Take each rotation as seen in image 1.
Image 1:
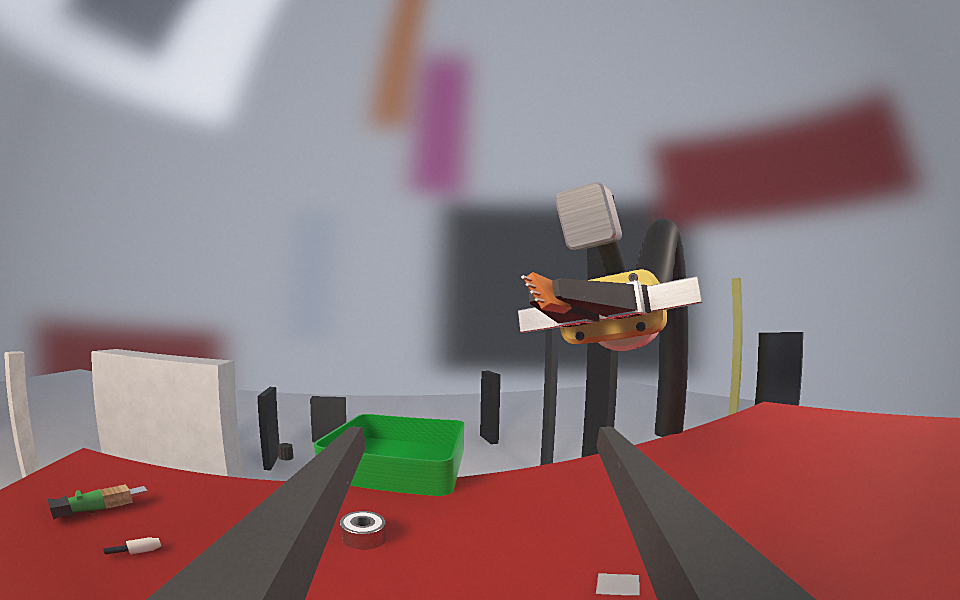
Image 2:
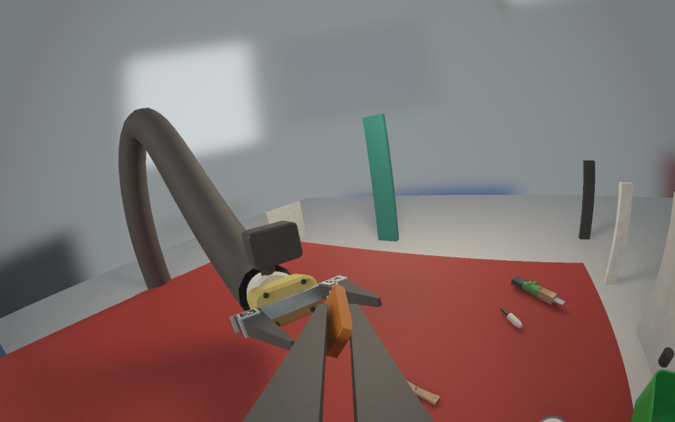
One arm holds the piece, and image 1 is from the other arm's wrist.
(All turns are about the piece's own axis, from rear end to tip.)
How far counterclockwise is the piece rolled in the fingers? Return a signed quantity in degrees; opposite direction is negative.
24
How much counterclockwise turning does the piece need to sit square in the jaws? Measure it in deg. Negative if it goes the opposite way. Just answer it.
-24
